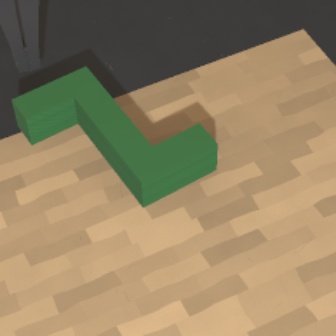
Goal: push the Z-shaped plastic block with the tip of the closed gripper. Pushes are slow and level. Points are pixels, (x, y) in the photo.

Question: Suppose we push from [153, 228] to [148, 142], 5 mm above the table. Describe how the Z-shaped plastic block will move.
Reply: It slides, and turns counterclockwise by about 20° (seen from above).
